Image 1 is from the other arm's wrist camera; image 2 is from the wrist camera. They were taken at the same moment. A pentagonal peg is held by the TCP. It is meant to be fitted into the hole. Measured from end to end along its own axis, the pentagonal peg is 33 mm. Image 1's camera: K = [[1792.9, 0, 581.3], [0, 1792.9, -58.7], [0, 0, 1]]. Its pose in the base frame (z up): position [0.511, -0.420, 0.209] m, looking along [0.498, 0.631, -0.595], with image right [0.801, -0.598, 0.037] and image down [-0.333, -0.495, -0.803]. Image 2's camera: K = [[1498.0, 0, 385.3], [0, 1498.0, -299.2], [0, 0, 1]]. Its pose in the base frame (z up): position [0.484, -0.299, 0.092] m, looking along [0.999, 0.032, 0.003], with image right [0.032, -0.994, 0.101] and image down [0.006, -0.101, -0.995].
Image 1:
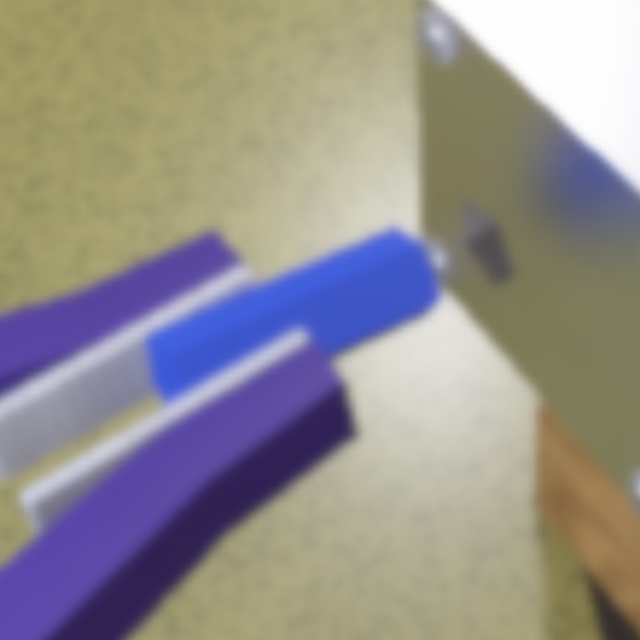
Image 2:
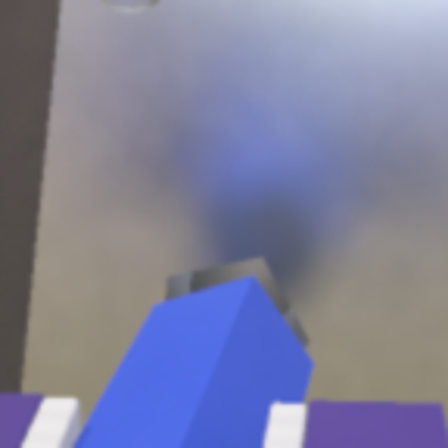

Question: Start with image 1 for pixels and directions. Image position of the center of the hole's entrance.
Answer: [486, 244]

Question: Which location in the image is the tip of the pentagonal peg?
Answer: [417, 270]

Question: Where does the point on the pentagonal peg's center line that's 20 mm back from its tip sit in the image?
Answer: [270, 337]

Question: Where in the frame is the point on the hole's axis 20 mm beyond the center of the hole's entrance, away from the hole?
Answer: [350, 313]

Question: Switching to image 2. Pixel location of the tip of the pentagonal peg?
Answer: [225, 360]

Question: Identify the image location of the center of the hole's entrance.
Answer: [228, 332]

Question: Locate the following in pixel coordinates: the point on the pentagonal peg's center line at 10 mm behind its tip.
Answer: [199, 423]

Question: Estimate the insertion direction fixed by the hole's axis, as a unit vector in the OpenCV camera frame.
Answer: [0.03, 0.01, 1.00]

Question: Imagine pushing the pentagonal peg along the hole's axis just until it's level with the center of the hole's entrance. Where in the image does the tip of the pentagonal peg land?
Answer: [244, 299]

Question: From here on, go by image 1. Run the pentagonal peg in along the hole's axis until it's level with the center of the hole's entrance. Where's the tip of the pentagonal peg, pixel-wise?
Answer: [490, 234]

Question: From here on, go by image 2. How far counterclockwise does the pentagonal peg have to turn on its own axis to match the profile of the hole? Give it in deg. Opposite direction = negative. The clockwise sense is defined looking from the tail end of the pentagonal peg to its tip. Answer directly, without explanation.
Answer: -5

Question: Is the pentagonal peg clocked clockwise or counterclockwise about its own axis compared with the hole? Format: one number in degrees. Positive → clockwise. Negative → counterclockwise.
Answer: -5

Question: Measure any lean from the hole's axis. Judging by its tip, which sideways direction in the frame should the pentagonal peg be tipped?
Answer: Left

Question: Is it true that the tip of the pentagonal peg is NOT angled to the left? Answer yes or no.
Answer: yes

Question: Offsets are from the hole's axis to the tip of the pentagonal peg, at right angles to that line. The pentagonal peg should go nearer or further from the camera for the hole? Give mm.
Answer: Further, 2.8 mm.

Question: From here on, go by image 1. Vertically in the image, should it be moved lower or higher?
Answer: Lower

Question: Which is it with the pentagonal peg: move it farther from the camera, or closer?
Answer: Move it farther from the camera, 2.7 mm.

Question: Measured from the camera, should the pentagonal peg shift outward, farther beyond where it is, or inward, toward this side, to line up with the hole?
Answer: Outward
